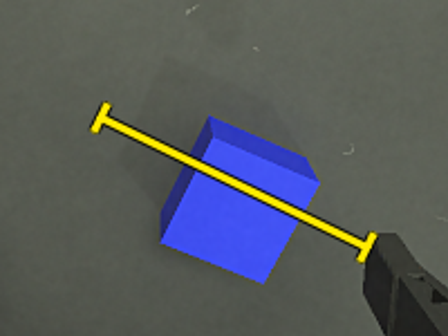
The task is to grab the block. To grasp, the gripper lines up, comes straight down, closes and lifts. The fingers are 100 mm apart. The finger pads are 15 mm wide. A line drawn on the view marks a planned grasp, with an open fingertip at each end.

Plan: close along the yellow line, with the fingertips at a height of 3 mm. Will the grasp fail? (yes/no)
no
